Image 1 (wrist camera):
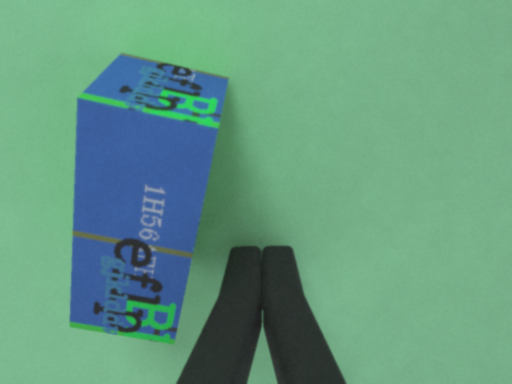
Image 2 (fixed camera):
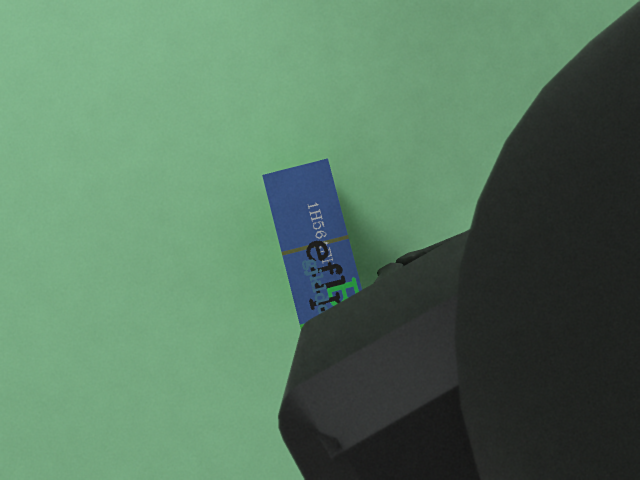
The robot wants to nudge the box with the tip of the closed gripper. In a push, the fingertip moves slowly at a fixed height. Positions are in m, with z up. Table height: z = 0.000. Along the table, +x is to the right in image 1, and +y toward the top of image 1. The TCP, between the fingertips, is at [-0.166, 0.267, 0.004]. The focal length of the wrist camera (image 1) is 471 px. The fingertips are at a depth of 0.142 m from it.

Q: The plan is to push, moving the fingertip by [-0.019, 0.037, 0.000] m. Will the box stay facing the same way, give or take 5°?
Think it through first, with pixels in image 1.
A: The push goes from [262, 266] to [190, 154].
In image 1, it goes mostly up.
The center of mass is at [148, 203]. Projected to the push's height, it's at [157, 180].
The push's line passes right of the center of mass.
Pushing up, right of the center of mass, turns it counterclockwise.
Answer: No.
